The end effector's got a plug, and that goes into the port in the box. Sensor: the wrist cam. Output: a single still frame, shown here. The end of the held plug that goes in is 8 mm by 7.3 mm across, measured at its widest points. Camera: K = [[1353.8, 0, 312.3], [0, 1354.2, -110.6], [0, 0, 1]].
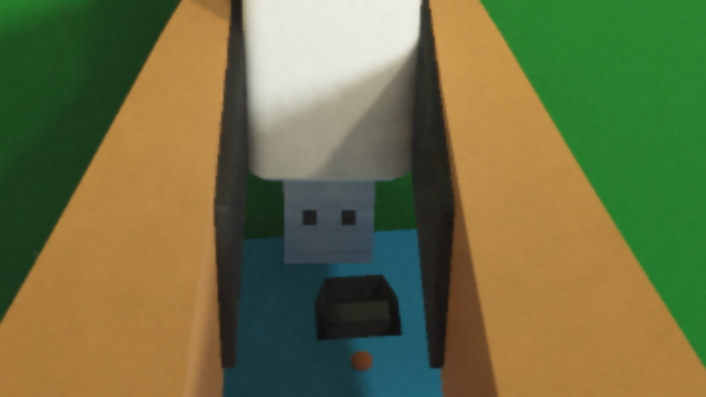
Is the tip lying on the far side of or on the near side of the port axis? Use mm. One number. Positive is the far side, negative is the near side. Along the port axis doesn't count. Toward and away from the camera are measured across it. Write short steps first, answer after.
Tip at (328, 237), port at (356, 306)
Gap along the axis ≈ 11.5 mm
Pushed straight in, it lands at (331, 319)
Its miss has a component of 12.3 px to the near side
Scale that way ≈ 8.24 px/mm
Offset = 12.3 / 8.24 = 1.5 mm
Answer: -1.5
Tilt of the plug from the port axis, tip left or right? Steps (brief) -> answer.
Tip at (328, 237)
20 mm back along its center line: (329, 61)
If it were straight, that would be at (321, 74)
The difference has a component of 8.8 px right
At about 11.66 px/mm, that's 8.8 / 11.66 = 0.8 mm
Its back end leans asin(0.8 / 20) = 2° that way, so its tip points left
Answer: left
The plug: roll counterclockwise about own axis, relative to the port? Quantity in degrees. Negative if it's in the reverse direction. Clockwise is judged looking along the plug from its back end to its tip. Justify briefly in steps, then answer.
Across its tip, its midline runs from (285, 237) to (371, 237)
Matched to the port, that would run from (285, 239) to (371, 236)
So it's rolled about 3° clockwise
Answer: -3
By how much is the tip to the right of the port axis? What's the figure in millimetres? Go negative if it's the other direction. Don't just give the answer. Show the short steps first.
Tip at (328, 237), port at (356, 306)
Gap along the axis ≈ 11.5 mm
Pushed straight in, it lands at (331, 319)
Its miss has a component of 25.4 px left
Scale that way ≈ 10.16 px/mm
Offset = 25.4 / 10.16 = 2.5 mm
Answer: -2.5
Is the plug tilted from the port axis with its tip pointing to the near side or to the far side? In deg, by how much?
near side, 5 deg
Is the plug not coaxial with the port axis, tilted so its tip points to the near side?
yes
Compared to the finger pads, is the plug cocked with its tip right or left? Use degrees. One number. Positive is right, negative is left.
0
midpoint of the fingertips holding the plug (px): (329, 40)
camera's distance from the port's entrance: 14.0 cm
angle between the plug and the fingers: 93 deg
